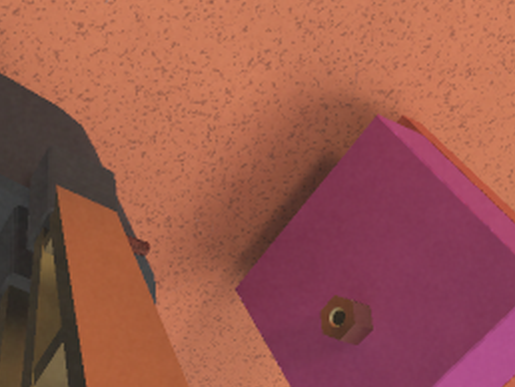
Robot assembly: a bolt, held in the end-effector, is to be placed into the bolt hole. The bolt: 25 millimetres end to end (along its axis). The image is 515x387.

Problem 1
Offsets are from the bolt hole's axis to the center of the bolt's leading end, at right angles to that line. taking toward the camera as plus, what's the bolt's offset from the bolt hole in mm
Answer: +4 mm

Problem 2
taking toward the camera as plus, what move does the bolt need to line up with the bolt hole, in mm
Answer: -4 mm

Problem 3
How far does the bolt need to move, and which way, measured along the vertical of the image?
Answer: 2 mm toward the bottom

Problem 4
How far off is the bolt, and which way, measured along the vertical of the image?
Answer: 2 mm toward the top
